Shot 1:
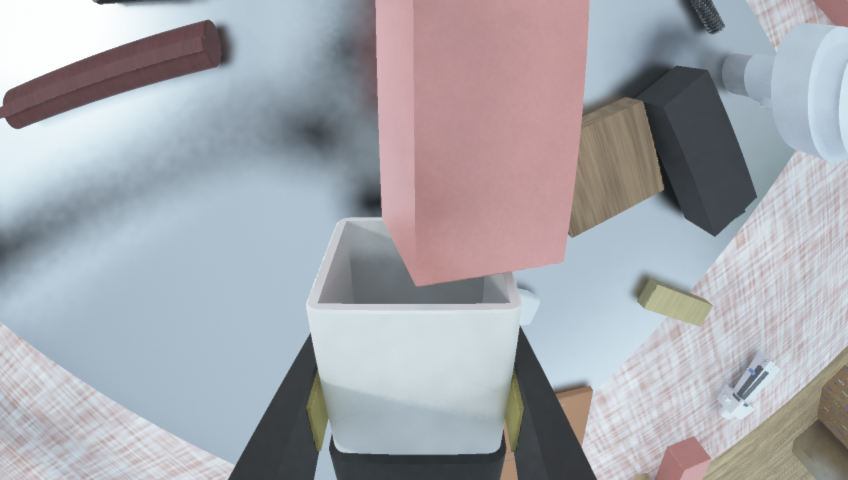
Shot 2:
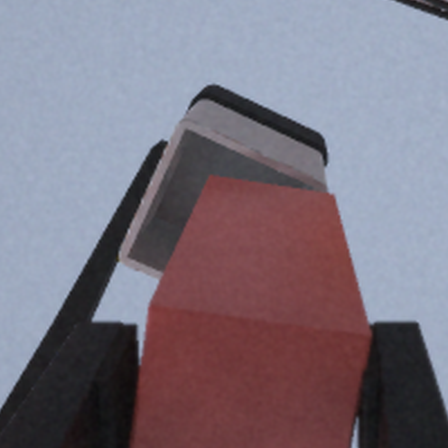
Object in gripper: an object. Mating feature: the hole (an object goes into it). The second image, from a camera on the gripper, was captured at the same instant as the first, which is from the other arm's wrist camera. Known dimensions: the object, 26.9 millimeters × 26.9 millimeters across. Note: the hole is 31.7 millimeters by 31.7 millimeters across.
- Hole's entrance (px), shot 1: x=415, y=255
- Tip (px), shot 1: x=466, y=241
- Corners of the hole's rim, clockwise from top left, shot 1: x=346, y=220, x=488, y=220, x=510, y=303, x=317, y=303
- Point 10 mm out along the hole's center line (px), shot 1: x=414, y=207
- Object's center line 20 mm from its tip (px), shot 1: x=469, y=137
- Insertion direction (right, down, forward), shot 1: [0.01, 0.89, 0.46]
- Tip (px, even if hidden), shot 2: x=262, y=244
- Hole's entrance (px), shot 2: x=222, y=223
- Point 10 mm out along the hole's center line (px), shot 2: x=218, y=235
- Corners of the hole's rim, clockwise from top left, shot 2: x=185, y=127, x=319, y=189, x=258, y=314, x=126, y=257
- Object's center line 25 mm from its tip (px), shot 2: x=259, y=278
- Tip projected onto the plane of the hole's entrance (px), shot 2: x=263, y=240
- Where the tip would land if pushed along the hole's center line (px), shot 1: x=465, y=254
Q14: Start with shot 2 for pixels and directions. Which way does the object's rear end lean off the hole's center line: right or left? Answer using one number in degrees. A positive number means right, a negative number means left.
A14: 0
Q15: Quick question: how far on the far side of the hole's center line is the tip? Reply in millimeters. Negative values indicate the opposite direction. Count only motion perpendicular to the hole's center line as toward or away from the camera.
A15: 2
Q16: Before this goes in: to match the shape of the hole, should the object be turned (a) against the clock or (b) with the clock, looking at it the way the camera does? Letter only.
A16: b
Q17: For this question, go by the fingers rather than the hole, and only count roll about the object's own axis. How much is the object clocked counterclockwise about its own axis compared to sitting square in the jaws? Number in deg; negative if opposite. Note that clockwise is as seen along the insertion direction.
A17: -9
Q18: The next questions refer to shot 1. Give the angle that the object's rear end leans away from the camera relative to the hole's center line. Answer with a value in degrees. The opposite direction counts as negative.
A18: 1
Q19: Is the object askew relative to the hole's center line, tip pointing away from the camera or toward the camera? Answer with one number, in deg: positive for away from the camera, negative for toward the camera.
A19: -1
